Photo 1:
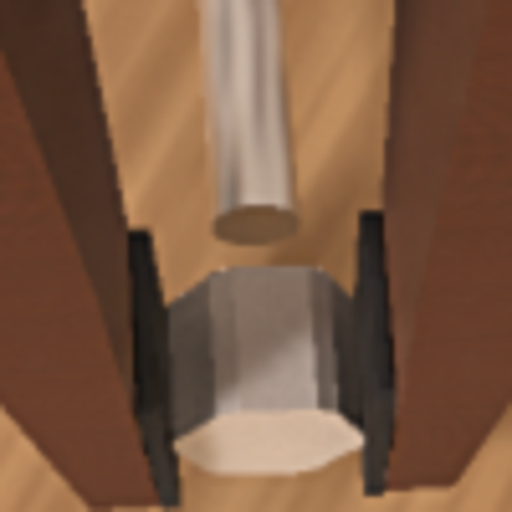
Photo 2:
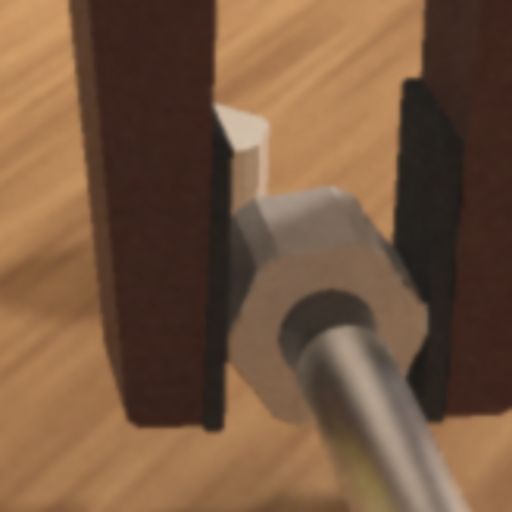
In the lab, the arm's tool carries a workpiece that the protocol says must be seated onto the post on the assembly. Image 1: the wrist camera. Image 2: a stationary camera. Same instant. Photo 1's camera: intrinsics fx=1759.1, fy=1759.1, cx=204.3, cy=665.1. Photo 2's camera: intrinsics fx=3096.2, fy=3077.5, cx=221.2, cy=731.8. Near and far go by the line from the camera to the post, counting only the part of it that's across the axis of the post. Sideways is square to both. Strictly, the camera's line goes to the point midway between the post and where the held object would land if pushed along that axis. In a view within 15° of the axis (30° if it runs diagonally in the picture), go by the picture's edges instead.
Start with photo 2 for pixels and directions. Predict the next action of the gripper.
It's lined up and straight, so guide it straight on.
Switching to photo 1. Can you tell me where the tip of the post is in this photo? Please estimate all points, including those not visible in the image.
(255, 225)
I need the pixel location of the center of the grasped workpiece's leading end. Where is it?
(260, 304)
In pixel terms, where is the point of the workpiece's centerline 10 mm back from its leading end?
(266, 404)
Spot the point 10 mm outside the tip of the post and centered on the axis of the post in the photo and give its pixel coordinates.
(261, 323)
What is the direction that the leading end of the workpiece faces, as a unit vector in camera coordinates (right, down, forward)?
[-0.05, -0.97, 0.23]
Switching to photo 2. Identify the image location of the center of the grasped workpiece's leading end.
(328, 336)
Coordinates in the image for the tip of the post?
(345, 372)
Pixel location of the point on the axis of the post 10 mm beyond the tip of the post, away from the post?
(324, 327)
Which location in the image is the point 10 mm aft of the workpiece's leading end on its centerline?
(308, 292)
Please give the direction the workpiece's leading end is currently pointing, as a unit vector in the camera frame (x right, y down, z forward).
[0.15, 0.50, -0.85]
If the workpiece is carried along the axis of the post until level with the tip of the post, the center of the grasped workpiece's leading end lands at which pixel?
(345, 373)
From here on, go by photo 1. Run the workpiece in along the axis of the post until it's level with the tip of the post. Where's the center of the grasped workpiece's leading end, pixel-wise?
(255, 226)
